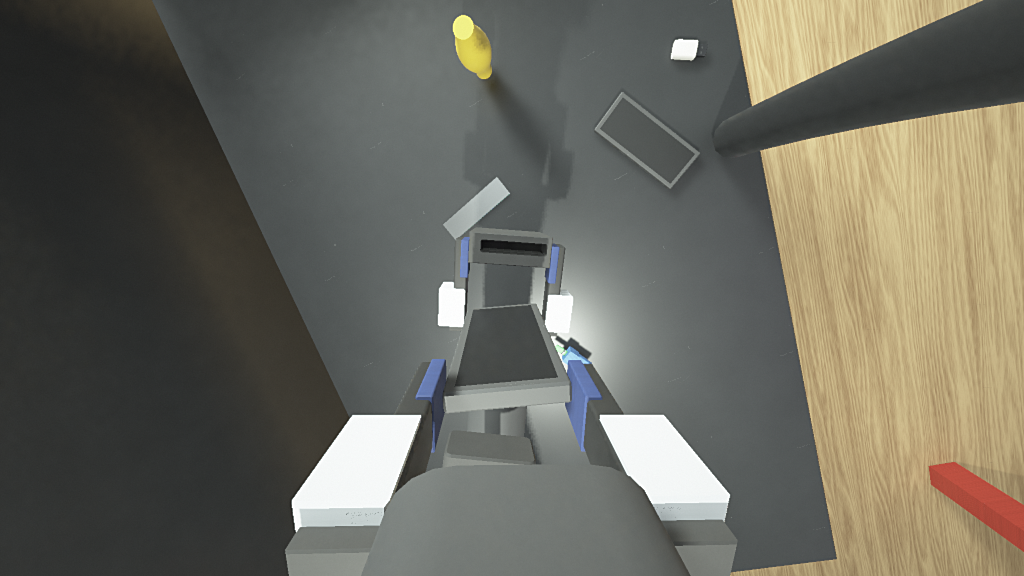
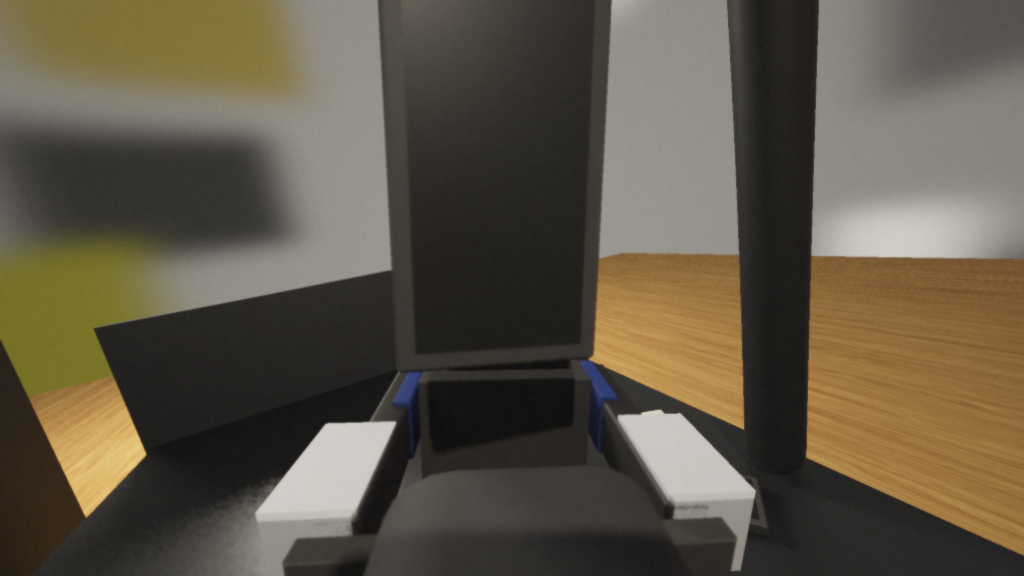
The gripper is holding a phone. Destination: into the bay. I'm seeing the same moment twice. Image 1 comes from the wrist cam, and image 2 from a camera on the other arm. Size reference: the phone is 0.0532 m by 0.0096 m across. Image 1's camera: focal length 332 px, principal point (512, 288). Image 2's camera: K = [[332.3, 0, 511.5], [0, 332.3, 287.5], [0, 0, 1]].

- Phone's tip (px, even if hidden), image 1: (502, 311)
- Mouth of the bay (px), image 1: (513, 248)
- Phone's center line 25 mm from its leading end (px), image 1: (503, 321)
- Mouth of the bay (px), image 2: (510, 365)
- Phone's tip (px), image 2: (499, 360)
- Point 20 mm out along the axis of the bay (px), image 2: (511, 319)
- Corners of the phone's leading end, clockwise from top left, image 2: (404, 362), (579, 350), (589, 358), (401, 373)
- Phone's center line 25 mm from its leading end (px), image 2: (499, 270)
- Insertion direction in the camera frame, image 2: [-0.01, 0.99, 0.16]
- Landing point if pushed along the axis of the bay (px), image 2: (498, 430)
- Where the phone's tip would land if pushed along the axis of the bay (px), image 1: (502, 304)

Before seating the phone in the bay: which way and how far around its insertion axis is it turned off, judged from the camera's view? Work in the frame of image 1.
counterclockwise 9°

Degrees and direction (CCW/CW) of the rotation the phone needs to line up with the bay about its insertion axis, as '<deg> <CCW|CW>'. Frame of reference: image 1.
9 CW

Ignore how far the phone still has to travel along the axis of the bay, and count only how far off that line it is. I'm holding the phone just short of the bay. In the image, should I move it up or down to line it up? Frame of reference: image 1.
up

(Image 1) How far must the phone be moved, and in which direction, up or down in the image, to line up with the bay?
47 mm up

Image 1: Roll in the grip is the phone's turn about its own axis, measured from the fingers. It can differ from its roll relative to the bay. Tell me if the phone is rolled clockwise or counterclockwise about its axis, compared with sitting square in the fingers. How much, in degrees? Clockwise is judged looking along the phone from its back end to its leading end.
6° counterclockwise

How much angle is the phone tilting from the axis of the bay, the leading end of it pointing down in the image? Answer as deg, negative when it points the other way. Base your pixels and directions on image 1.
0

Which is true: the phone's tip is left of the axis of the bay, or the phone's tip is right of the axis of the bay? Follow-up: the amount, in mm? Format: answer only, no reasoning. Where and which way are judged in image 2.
4 mm left

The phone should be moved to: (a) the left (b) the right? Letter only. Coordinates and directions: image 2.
b
